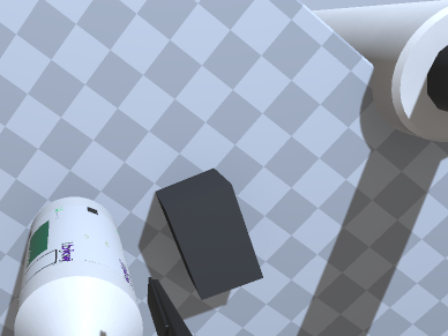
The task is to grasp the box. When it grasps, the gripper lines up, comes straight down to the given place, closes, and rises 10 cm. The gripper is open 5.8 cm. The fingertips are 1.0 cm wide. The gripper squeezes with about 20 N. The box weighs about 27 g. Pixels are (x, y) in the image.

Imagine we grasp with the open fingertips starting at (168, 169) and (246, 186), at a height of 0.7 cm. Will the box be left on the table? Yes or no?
Yes
